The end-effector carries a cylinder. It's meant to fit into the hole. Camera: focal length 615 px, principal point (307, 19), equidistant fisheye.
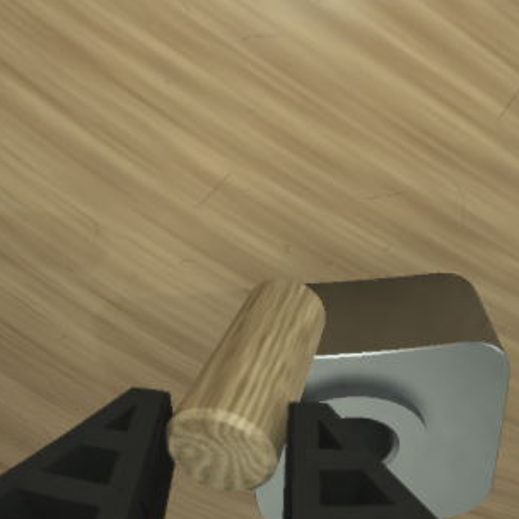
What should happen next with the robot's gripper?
Swing the cylinder's back end 10 degrees to the right and 7 degrees further from the camera, pivoting on its leading end. Shift the cylinder 12 mm to the right and 42 mm further from the camera. Then push it straight in.
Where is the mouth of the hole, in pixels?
(350, 449)
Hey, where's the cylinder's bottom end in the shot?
(285, 311)
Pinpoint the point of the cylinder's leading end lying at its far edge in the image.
(286, 340)
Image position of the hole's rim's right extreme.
(394, 446)
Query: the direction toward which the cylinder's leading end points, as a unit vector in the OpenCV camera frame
[0.18, -0.03, 0.98]
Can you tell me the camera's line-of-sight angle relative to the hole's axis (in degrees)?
48
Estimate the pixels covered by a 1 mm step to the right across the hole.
4.5
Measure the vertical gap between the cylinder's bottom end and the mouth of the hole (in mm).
2
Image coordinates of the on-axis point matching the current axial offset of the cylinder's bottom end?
(351, 457)
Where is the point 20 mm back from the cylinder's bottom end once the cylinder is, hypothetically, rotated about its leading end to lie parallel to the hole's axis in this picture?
(282, 380)
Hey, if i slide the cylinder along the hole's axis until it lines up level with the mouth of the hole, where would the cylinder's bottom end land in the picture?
(286, 304)
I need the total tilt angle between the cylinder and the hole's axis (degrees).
12
